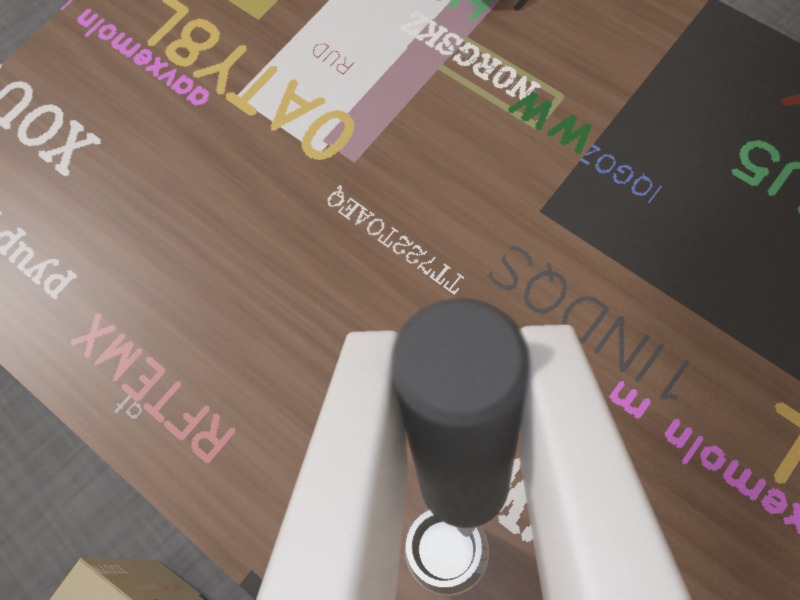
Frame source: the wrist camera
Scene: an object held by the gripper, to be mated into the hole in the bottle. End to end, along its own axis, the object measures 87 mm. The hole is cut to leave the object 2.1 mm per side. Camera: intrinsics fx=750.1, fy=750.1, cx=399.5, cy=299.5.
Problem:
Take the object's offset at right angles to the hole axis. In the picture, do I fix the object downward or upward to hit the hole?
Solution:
Fix it downward in the picture.
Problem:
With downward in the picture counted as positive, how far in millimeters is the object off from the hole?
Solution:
-2.2 mm
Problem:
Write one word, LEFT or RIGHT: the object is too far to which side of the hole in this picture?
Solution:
RIGHT
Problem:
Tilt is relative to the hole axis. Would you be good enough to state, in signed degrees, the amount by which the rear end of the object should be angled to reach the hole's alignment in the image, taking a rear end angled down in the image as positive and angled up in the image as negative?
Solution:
+8.5°
